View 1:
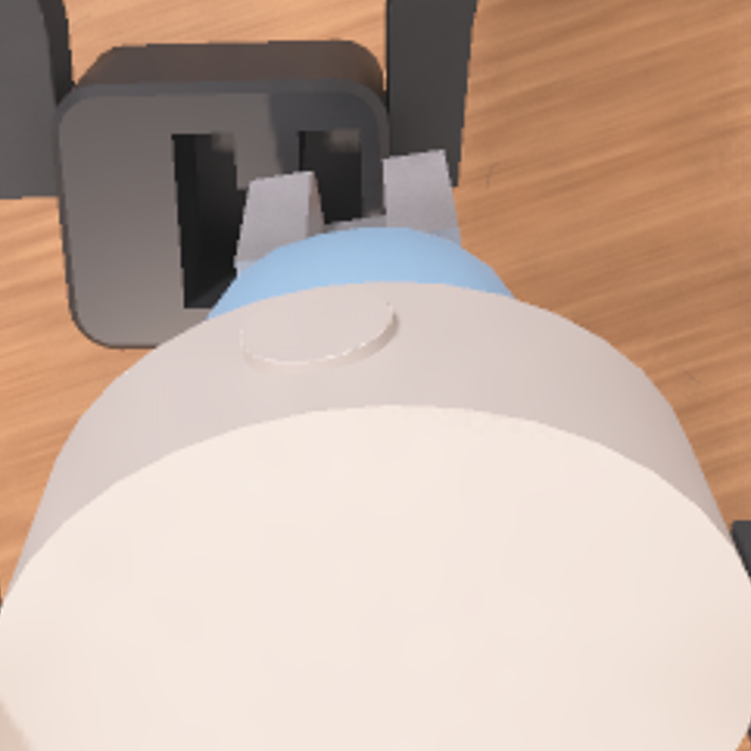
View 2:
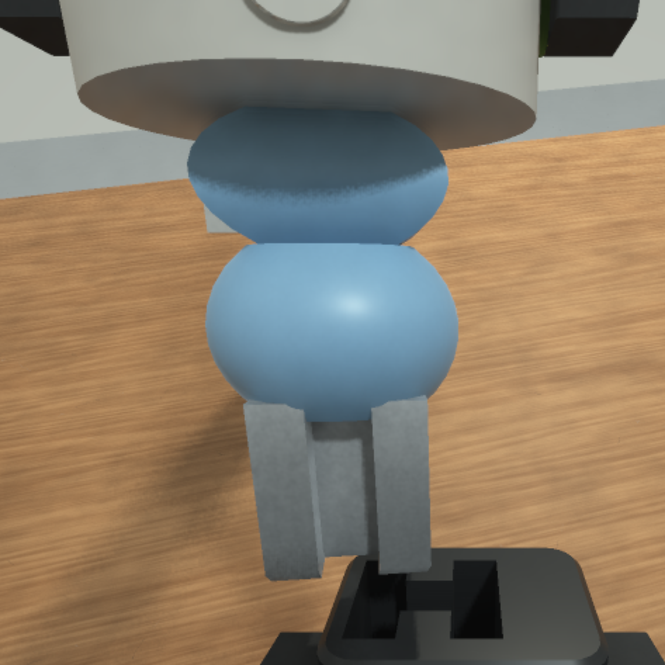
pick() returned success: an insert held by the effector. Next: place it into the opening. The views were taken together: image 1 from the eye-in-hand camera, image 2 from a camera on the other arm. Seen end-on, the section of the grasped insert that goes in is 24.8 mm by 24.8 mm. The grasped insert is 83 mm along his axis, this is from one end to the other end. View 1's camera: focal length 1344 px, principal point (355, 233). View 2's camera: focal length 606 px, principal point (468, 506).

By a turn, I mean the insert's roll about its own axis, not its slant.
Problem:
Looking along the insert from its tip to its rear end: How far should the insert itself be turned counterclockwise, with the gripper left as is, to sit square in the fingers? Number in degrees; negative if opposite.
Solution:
+8
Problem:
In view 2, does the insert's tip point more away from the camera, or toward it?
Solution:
away
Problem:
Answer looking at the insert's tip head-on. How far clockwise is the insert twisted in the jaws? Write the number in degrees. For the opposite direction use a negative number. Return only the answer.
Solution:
+8
